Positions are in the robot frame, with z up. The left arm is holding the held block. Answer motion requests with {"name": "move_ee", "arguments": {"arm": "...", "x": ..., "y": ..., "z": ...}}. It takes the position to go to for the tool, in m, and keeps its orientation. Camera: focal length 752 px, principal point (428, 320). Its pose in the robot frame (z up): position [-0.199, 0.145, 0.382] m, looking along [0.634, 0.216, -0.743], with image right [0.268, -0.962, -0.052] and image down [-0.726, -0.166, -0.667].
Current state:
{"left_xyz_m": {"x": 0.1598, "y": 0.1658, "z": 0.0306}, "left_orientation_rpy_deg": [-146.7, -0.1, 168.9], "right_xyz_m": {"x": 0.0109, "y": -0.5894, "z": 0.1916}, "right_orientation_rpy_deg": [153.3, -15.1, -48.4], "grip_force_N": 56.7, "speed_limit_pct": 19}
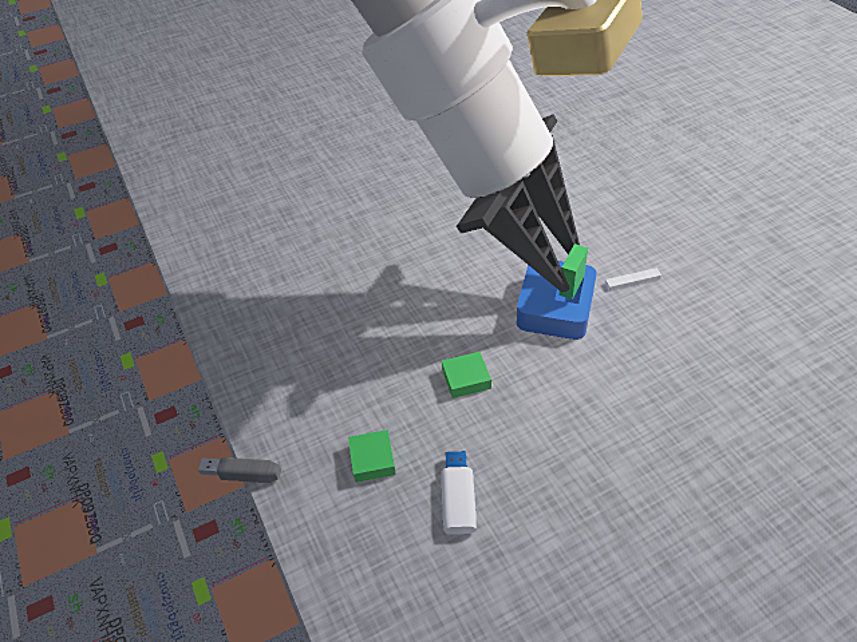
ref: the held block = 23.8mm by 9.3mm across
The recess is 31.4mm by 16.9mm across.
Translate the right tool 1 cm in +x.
{"name": "move_ee", "arguments": {"arm": "right", "x": 0.0209, "y": -0.5894, "z": 0.1916}}
